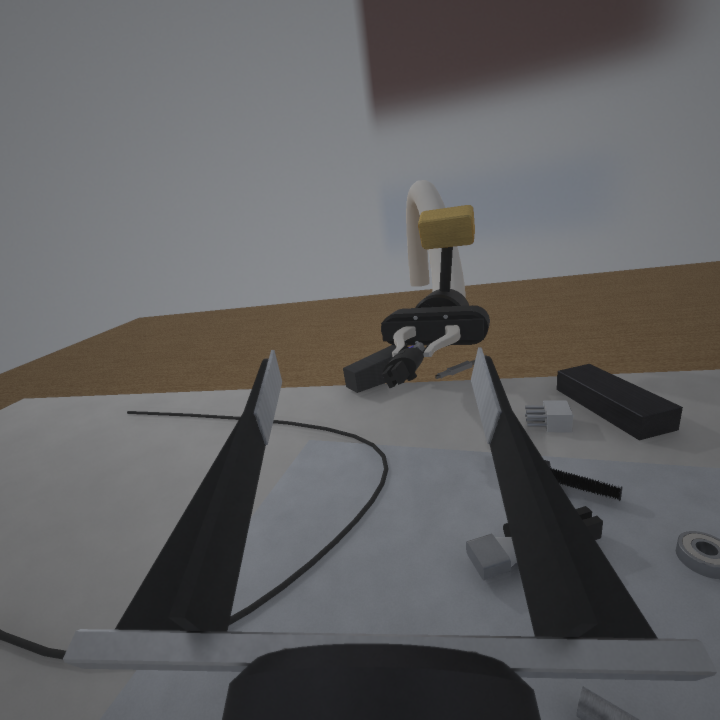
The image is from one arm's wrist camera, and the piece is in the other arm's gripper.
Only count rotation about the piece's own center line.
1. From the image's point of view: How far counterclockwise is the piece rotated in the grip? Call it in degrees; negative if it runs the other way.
24
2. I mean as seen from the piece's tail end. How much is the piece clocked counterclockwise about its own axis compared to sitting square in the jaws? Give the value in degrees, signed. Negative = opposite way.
-24
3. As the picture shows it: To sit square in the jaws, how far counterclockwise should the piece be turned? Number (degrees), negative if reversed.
-24
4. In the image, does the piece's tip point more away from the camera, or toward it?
toward
